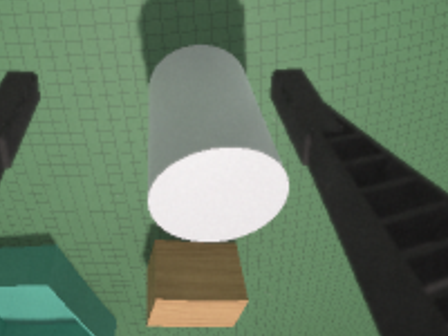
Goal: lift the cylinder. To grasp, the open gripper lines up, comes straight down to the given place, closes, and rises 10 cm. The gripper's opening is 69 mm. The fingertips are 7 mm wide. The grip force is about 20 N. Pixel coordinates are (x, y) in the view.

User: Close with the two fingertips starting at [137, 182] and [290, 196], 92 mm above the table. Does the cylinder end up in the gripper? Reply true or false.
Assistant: true
